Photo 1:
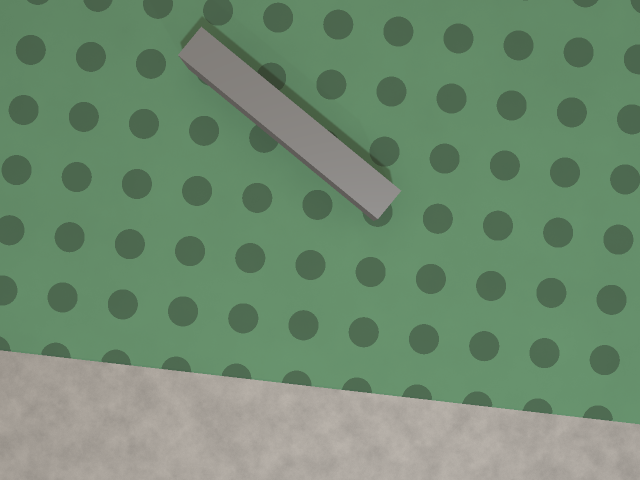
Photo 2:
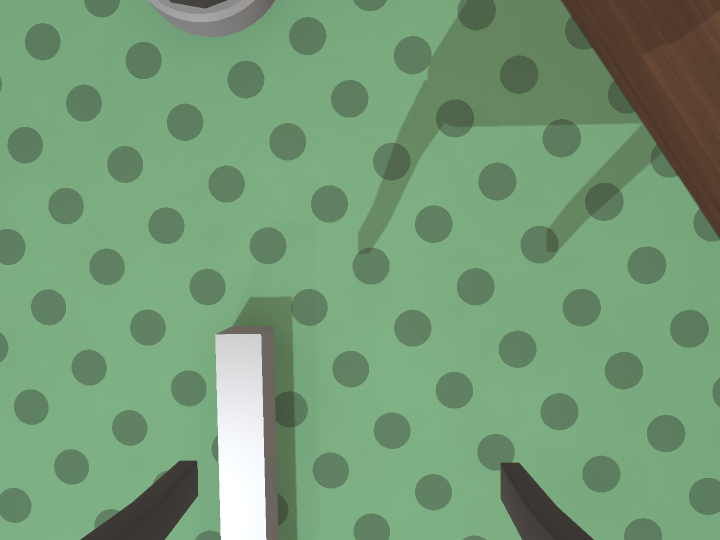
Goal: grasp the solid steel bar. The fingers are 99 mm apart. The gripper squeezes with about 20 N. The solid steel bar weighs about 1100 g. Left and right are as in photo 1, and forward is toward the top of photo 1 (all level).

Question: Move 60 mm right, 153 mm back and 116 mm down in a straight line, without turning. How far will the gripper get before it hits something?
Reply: All the way
